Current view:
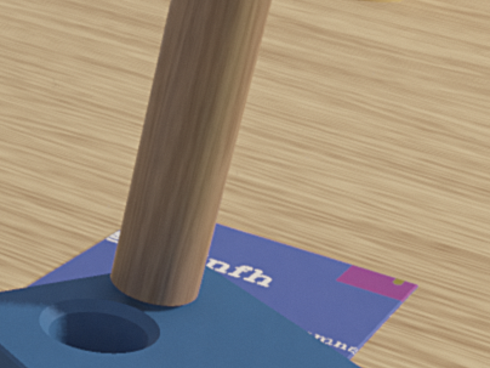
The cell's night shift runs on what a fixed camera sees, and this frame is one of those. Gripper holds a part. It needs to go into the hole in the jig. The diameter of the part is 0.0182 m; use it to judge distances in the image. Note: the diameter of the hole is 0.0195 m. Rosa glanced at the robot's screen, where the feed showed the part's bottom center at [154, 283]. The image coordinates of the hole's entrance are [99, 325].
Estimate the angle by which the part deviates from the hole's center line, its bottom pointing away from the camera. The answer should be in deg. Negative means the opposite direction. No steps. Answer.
2.0

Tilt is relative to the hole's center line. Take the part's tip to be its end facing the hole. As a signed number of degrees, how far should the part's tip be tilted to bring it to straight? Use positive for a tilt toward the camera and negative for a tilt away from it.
+2.0°

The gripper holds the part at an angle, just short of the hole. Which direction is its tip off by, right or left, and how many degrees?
Left, 4.5 degrees

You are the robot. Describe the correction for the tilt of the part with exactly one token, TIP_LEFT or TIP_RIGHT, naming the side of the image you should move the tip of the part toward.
TIP_RIGHT

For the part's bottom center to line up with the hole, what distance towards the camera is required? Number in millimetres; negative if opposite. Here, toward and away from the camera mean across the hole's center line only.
18

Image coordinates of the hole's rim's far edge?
[103, 303]

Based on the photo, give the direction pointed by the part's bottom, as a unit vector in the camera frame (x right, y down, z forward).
[-0.20, 0.86, 0.48]

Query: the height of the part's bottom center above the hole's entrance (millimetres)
2

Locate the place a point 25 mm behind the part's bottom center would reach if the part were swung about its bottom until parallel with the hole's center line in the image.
[171, 167]

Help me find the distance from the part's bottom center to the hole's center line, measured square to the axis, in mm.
21
